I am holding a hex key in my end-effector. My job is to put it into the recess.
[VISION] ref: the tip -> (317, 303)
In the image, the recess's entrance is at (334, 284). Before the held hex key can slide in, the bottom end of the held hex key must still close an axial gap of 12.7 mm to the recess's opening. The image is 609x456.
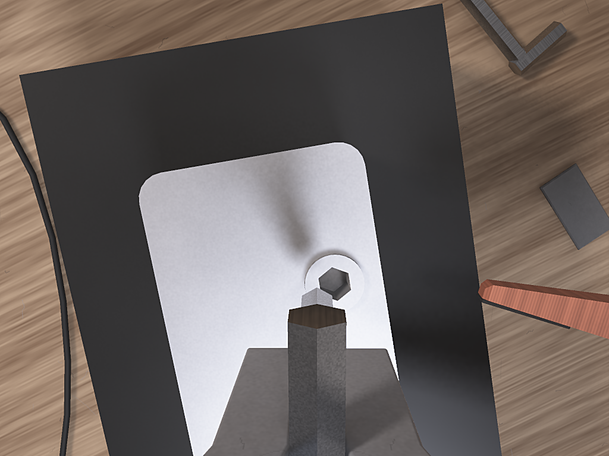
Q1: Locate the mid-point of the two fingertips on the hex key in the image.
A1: (317, 370)
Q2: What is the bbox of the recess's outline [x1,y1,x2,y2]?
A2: [318, 267, 350, 300]
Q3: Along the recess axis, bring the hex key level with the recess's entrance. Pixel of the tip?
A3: (314, 290)
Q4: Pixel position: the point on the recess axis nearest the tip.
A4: (339, 295)
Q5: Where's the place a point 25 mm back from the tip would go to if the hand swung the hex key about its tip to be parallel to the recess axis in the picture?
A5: (324, 334)
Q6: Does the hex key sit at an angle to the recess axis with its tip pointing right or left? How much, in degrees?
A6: 4 degrees right
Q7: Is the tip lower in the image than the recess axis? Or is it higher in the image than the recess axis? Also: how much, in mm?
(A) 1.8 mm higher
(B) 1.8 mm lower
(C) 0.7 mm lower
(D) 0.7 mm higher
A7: B
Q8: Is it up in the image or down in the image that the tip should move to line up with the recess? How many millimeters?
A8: 1.8 mm up
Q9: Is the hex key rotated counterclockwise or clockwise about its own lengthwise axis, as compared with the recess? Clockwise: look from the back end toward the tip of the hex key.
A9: clockwise
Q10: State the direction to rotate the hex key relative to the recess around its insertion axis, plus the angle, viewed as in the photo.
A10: counterclockwise, 9°
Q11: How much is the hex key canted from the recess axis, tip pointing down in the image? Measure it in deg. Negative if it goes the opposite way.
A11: -5
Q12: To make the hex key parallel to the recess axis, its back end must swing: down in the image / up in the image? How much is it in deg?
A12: 5 degrees up
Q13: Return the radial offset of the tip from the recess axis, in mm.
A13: 6.0
